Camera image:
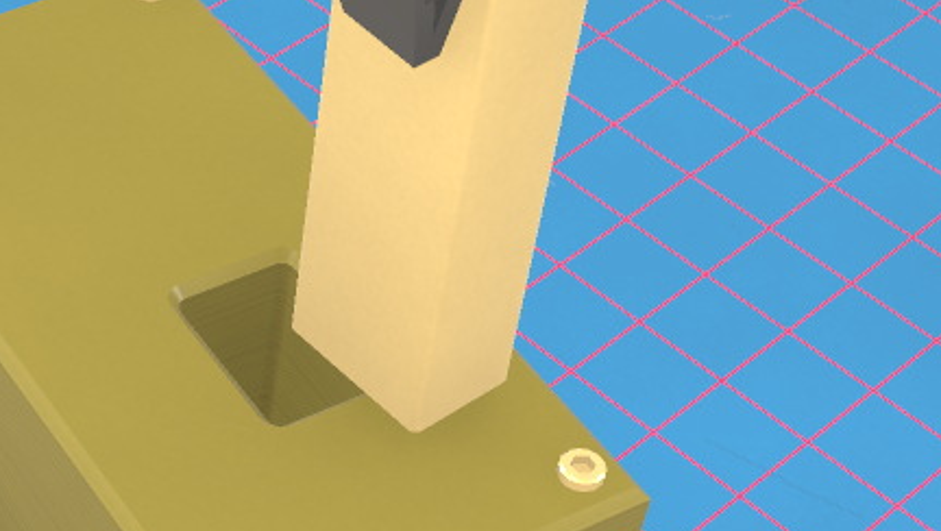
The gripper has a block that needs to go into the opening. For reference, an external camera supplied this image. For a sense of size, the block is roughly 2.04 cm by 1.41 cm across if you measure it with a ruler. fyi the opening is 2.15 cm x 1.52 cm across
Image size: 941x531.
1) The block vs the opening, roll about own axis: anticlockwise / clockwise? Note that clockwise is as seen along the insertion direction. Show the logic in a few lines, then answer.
Across its tip, its midline runs from x=339, y=307 to x=456, y=407
Matched to the opening, that would run from x=349, y=303 to x=446, y=412
So it's rolled about 8° anticlockwise
Final answer: anticlockwise
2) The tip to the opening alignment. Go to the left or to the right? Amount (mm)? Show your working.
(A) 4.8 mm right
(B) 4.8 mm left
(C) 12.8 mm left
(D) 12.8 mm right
Tip at x=397, y=356, opening at x=282, y=334
Gap along the axis ≈ 1.7 mm
Pushed straight in, it lands at x=395, y=367
Its miss has a component of 116.8 px to the right
Scale that way ≈ 9.09 px/mm
Offset = 116.8 / 9.09 = 12.8 mm
Final answer: C
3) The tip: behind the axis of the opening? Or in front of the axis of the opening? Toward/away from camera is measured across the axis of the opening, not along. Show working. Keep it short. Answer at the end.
Tip at x=397, y=356, opening at x=282, y=334
Gap along the axis ≈ 1.7 mm
Pushed straight in, it lands at x=395, y=367
Its miss has a component of 14.2 px toward the viewer
Scale that way ≈ 6.52 px/mm
Offset = 14.2 / 6.52 = 2.2 mm
Final answer: in front
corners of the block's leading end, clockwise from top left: x=297, y=331, x=381, y=284, x=498, y=382, x=413, y=432
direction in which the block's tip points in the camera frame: [-0.01, 0.68, 0.73]
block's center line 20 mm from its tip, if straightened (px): x=422, y=225
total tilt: 1°
